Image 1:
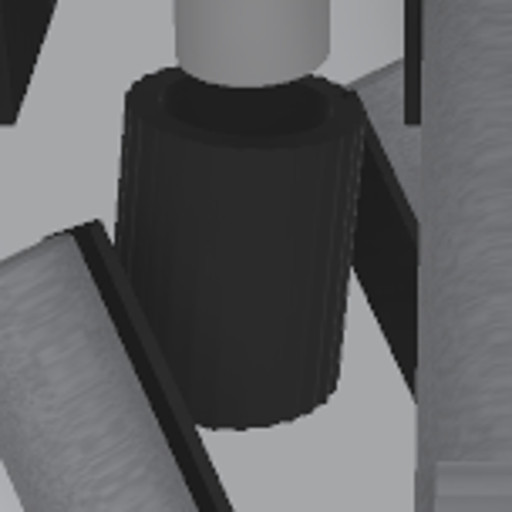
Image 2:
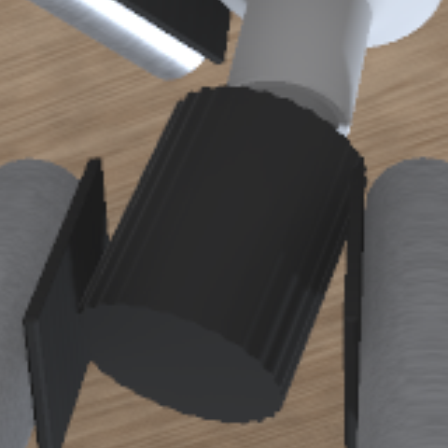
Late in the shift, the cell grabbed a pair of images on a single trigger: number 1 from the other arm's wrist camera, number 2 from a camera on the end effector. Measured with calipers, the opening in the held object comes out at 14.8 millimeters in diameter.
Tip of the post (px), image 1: [253, 53]
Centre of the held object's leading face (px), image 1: [246, 102]
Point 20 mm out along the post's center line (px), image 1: [260, 260]
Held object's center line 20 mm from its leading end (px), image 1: [227, 319]
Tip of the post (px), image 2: [285, 118]
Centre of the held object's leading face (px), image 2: [269, 152]
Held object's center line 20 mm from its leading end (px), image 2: [195, 322]
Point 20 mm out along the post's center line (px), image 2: [246, 292]
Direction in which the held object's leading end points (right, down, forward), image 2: [0.30, -0.80, 0.52]
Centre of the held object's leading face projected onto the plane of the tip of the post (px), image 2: [277, 116]
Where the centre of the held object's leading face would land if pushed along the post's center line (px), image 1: [244, 56]

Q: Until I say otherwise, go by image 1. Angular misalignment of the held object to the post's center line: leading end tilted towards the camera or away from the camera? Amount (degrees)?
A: Away, 5.9 degrees

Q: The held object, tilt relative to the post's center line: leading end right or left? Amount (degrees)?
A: Right, 6.7 degrees

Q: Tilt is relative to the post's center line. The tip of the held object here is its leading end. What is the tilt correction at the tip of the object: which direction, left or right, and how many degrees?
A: Left, 6.7°

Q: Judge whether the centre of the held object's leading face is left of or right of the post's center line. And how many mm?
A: Left, 0.7 mm

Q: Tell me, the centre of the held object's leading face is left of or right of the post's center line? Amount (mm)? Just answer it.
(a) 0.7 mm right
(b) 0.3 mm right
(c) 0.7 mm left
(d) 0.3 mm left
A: c

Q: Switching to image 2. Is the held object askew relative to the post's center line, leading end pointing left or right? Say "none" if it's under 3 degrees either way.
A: Right
